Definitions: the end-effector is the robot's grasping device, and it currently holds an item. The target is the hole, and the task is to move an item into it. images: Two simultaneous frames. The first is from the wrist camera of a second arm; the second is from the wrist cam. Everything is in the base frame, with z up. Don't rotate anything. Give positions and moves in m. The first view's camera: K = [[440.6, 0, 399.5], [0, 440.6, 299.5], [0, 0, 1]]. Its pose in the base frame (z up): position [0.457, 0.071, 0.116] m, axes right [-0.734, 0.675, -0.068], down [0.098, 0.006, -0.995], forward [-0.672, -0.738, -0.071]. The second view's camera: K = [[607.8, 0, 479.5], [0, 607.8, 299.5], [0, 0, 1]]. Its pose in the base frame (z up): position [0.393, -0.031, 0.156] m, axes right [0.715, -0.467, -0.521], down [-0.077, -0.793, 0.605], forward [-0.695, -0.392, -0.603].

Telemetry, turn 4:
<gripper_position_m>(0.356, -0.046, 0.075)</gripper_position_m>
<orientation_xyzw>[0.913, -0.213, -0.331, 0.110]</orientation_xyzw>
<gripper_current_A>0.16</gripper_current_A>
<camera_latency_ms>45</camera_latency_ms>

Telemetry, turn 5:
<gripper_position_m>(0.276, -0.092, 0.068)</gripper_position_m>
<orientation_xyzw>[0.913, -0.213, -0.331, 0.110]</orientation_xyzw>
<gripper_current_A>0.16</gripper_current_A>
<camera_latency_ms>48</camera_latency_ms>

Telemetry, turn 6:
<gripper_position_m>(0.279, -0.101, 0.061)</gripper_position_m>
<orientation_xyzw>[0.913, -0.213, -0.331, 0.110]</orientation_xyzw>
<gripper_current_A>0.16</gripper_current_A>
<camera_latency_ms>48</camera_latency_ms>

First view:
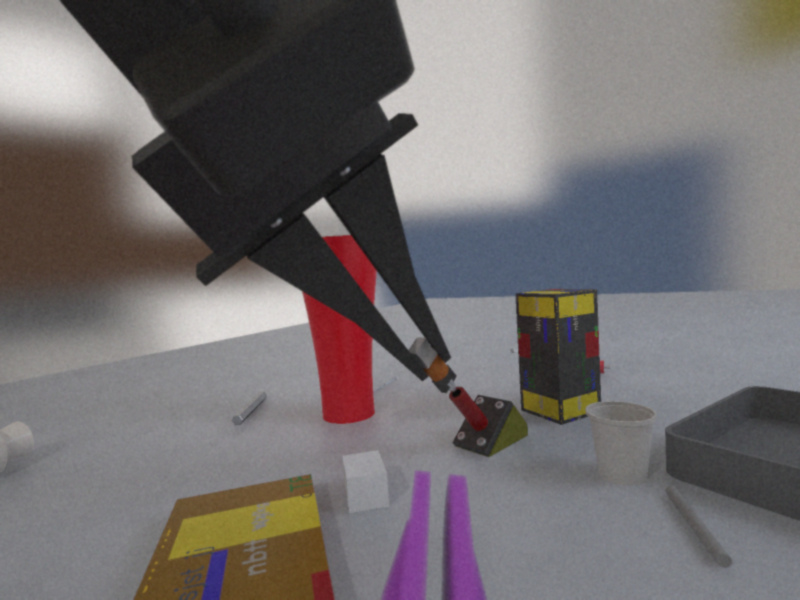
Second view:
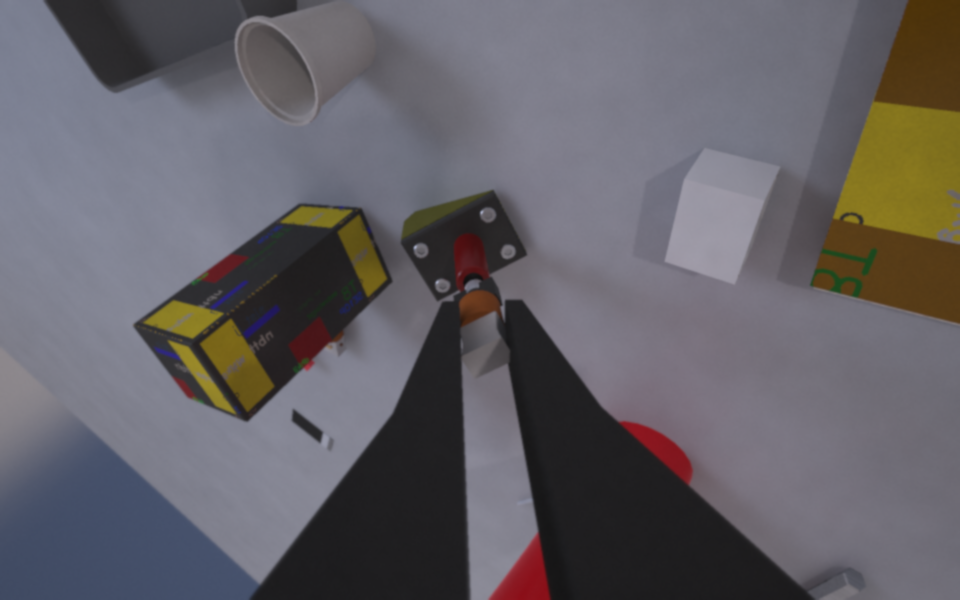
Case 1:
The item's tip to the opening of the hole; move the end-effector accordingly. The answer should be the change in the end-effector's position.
(-0.004, -0.001, -0.003)
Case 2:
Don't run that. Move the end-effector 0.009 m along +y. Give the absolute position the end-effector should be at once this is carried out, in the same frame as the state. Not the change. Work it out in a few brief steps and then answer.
Now at (0.279, -0.101, 0.061)
Move by (0.000, 0.009, 0.000)
x: 0.279 + 0.000 = 0.279
y: -0.101 + 0.009 = -0.092
z: 0.061 + 0.000 = 0.061
Final answer: (0.279, -0.092, 0.061)
